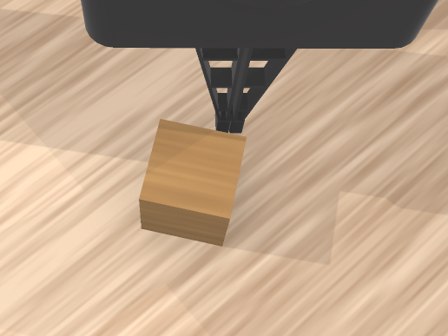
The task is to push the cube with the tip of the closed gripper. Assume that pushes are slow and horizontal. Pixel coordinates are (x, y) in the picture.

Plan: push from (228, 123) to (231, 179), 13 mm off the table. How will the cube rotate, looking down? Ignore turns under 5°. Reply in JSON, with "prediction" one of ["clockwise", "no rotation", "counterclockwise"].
{"prediction": "clockwise"}
